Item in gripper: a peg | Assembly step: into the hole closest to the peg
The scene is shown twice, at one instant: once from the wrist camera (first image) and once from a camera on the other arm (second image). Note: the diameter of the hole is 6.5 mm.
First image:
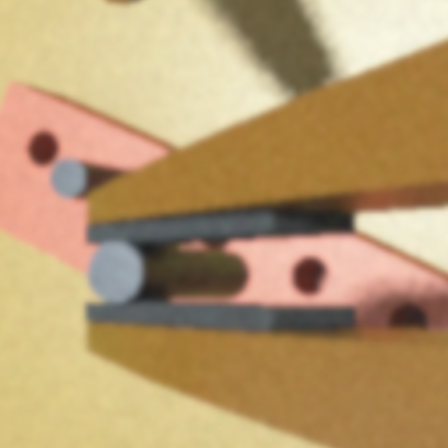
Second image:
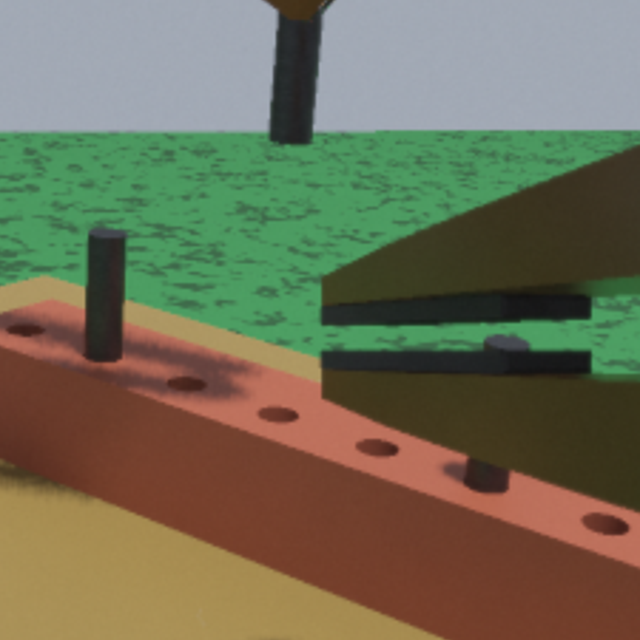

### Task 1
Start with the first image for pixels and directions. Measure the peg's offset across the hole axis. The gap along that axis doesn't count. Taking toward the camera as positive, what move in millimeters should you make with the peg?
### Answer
-1.8 mm
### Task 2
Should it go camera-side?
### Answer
No.
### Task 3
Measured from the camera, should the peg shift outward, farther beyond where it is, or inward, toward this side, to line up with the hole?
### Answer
Outward
